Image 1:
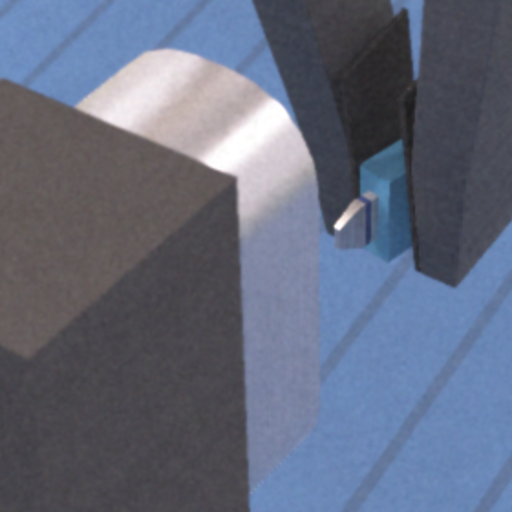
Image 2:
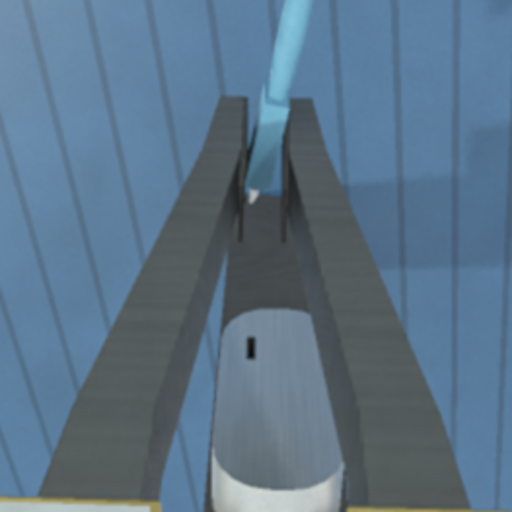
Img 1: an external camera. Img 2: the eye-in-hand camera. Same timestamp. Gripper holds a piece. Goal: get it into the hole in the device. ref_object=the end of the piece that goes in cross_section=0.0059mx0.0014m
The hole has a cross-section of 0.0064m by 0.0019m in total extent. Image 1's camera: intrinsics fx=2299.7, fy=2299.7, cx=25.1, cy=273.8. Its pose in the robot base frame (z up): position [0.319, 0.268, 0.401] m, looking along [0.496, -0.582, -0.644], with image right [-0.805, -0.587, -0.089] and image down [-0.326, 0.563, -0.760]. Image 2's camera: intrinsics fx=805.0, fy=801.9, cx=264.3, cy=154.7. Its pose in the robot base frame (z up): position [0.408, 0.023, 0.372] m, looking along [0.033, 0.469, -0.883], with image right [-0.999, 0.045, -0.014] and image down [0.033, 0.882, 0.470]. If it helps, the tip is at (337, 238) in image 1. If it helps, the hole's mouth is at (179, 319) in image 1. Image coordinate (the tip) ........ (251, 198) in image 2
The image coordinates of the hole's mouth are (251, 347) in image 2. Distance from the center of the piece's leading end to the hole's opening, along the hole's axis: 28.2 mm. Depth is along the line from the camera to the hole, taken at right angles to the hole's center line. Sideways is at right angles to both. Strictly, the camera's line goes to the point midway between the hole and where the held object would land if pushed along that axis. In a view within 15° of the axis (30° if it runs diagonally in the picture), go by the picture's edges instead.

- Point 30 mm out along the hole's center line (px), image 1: (352, 162)
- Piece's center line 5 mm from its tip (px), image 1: (369, 217)
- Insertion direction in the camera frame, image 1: [-0.64, 0.54, -0.55]
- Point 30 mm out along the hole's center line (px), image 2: (254, 217)
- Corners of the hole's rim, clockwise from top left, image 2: (246, 336), (256, 337), (255, 359), (245, 359)
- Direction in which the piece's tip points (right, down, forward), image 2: [-0.21, 0.86, 0.46]
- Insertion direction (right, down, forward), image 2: [-0.03, 0.88, 0.47]
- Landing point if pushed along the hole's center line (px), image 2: (248, 316)
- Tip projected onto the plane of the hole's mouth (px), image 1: (177, 386)

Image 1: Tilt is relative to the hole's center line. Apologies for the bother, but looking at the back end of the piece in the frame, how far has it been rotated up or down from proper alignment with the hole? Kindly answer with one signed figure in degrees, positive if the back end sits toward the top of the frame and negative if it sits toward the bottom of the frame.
-9°

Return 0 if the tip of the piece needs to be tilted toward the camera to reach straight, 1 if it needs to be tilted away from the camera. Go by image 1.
0

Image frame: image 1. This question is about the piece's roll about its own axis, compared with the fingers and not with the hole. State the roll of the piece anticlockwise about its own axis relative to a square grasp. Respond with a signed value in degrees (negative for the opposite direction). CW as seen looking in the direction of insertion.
0

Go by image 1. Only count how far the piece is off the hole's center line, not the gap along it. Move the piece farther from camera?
No
